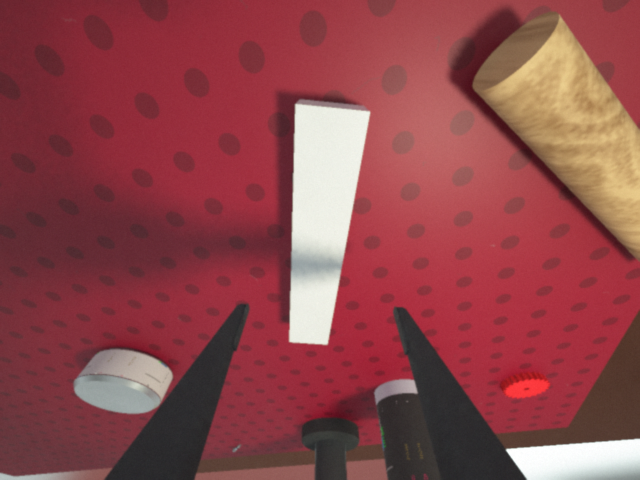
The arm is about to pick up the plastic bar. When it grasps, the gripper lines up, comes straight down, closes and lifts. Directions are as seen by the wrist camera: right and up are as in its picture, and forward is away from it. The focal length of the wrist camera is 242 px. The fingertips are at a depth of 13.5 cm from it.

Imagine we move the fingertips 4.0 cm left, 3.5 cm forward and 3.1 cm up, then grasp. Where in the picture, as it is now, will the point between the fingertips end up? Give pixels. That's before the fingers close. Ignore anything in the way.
[263, 249]

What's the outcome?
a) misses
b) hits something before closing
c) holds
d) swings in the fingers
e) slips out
b
